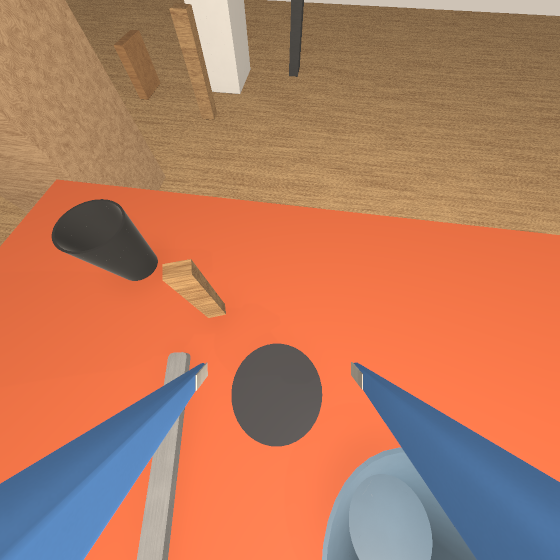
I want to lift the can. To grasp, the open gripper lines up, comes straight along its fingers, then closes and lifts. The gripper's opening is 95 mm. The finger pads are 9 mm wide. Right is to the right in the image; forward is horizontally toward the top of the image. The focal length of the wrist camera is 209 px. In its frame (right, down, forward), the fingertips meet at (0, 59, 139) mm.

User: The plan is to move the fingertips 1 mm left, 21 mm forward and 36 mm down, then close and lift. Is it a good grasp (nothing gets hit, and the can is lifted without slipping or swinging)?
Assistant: No
